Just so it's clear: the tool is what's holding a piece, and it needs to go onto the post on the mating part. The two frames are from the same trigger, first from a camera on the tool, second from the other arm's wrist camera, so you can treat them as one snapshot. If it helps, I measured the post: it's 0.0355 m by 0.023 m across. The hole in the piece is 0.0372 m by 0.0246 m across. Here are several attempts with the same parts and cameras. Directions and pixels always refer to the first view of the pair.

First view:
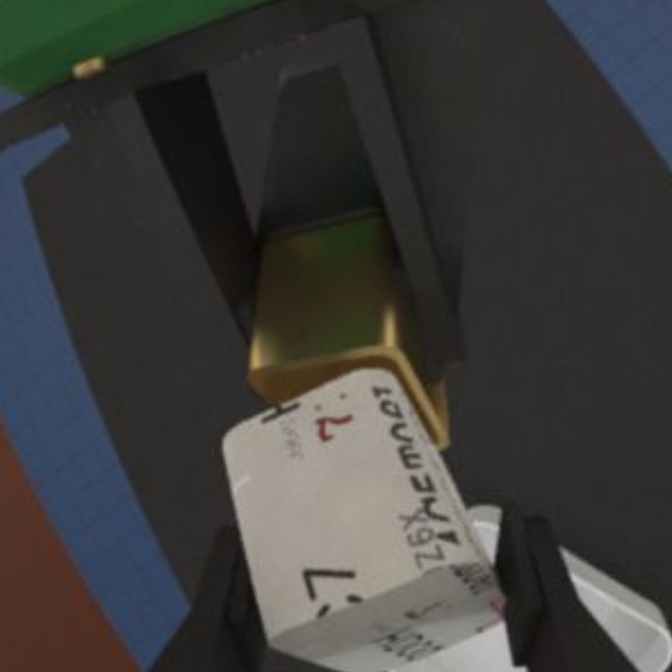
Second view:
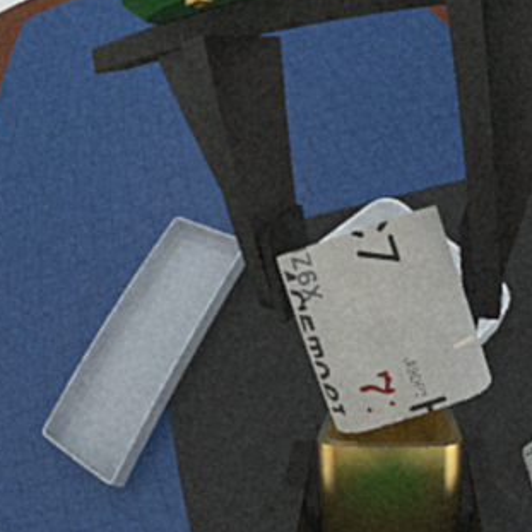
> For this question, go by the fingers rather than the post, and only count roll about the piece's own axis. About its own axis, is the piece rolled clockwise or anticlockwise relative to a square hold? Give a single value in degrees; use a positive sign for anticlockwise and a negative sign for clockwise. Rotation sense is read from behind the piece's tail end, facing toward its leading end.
18

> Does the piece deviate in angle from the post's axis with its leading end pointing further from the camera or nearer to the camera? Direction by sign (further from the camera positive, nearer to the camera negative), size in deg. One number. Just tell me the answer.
9

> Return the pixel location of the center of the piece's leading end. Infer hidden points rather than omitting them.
[344, 459]

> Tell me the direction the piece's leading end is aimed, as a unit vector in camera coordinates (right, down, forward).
[-0.31, -0.57, 0.76]

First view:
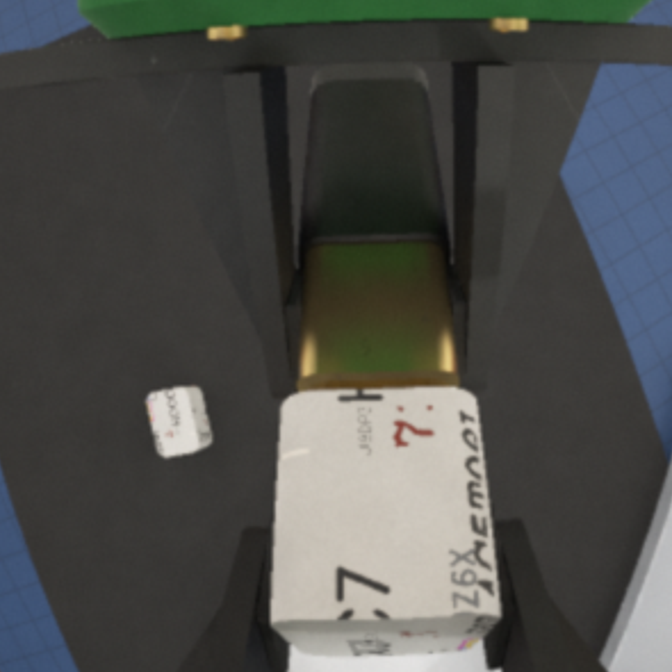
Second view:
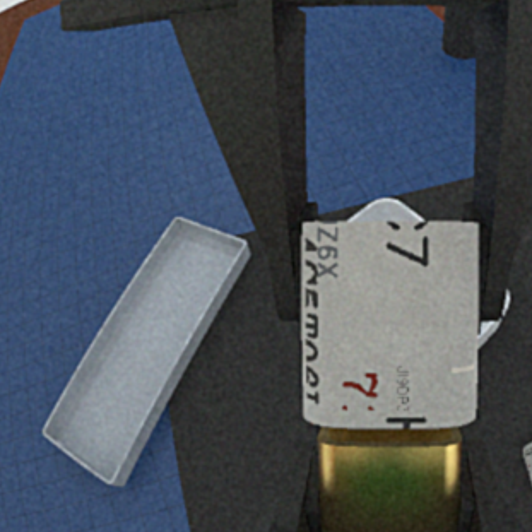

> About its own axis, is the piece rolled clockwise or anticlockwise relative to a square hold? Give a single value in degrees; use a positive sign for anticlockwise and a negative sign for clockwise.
0

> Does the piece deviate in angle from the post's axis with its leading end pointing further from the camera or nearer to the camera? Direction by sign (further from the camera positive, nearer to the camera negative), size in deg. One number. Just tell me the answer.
0

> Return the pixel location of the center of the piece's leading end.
[380, 450]

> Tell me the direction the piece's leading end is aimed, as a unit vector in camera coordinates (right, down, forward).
[-0.02, -0.71, 0.71]

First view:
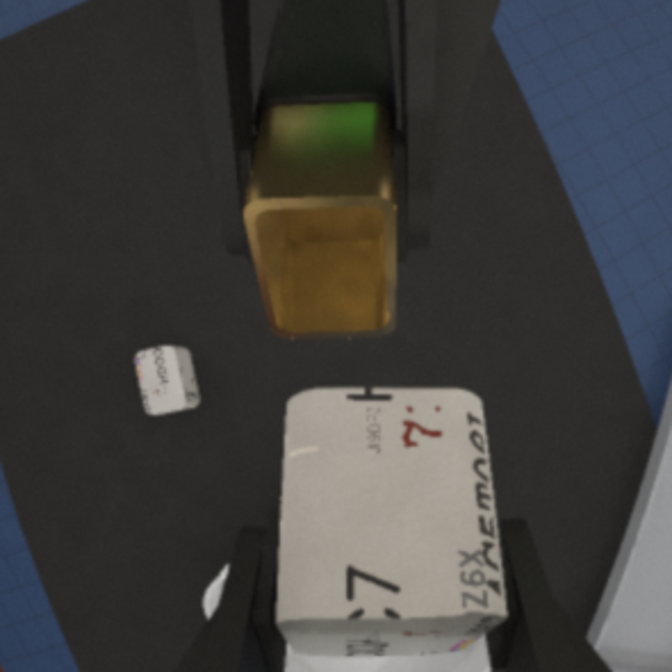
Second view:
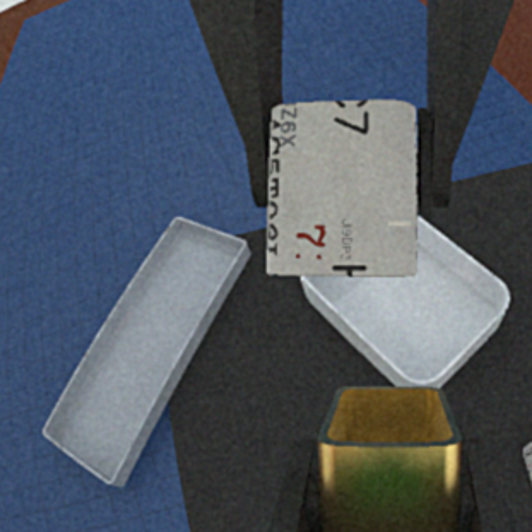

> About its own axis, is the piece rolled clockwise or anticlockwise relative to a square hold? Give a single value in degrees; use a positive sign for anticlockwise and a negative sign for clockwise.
-4

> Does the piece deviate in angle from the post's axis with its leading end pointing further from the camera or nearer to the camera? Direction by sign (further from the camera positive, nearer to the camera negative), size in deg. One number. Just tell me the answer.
0

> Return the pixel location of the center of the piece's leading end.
[379, 450]

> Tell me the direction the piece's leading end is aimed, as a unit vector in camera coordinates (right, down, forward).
[-0.02, -0.71, 0.71]

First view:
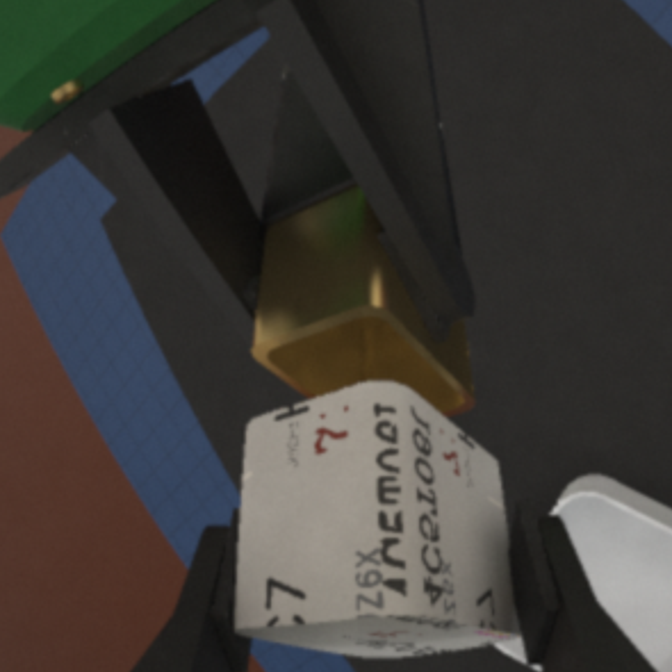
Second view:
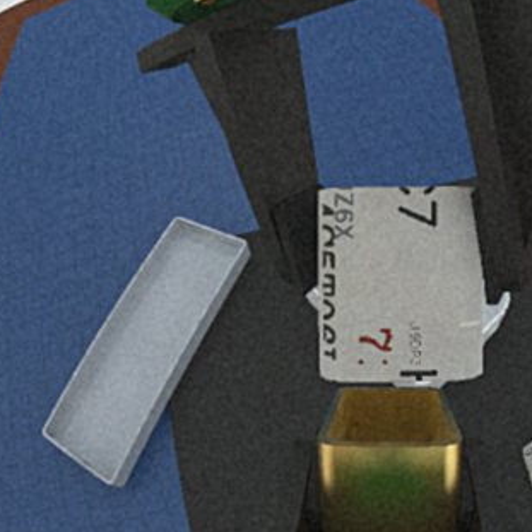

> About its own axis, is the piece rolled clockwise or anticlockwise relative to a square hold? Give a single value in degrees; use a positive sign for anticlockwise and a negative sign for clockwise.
30

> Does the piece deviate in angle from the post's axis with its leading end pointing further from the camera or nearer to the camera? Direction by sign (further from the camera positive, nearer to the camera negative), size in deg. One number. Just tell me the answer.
0

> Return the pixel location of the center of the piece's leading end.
[381, 450]

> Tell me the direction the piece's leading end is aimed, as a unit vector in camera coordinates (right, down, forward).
[-0.04, -0.71, 0.71]

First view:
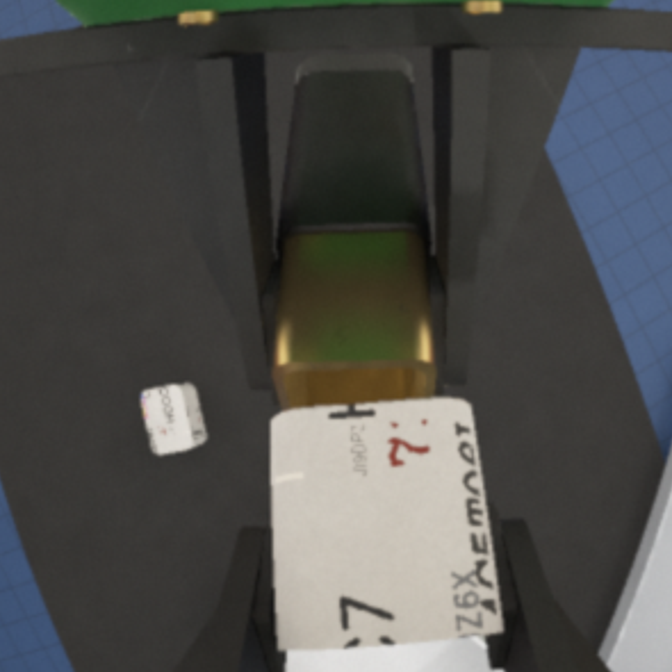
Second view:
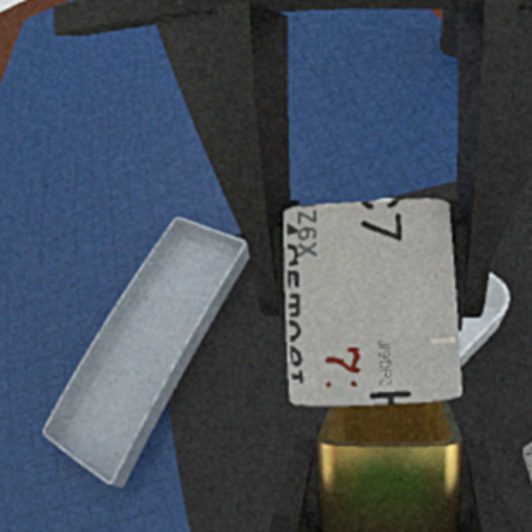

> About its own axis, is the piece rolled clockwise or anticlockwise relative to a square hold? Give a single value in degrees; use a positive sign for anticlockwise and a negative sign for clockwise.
0

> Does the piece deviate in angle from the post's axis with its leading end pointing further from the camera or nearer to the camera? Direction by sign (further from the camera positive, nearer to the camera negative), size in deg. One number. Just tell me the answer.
-8

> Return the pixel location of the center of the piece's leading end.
[372, 447]

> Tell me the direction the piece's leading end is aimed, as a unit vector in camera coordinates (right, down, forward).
[-0.08, -0.79, 0.60]
